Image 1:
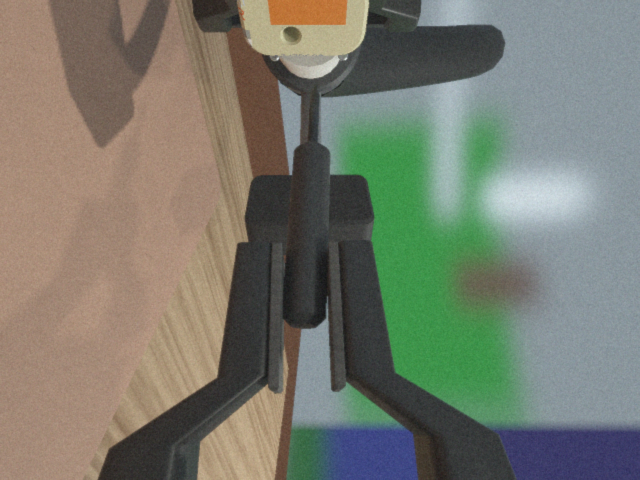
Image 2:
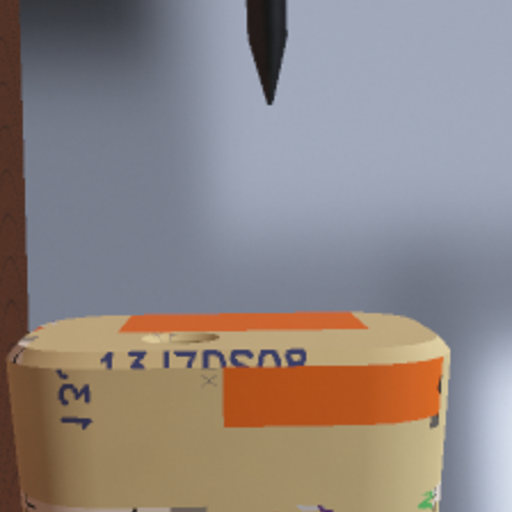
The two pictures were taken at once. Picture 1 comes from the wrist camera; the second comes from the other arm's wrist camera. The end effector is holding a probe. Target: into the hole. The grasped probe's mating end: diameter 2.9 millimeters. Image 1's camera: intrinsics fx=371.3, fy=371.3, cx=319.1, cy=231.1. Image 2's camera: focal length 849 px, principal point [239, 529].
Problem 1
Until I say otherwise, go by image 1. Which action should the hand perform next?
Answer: Swing the probe's tail end 2 degrees right, pivoting on its tip. Shift the probe 0.008 m left and 0.003 m to the near side. Then push it straight in.
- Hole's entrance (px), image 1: [291, 35]
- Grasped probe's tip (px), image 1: [315, 85]
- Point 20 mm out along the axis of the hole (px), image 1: [289, 82]
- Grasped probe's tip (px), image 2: [270, 104]
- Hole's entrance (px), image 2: [180, 337]
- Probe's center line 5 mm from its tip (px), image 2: [267, 28]
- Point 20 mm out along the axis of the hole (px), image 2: [171, 78]
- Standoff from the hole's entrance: 0.018 m
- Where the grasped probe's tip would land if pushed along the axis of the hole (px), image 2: [270, 342]
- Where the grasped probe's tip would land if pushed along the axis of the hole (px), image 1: [315, 44]

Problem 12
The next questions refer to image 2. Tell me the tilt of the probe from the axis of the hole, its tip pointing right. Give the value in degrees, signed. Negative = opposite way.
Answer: 2

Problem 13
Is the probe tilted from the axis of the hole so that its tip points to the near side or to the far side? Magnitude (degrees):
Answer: Far side, 1 degree

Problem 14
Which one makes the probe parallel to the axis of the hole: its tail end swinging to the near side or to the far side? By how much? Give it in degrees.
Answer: Far side, 1 degree
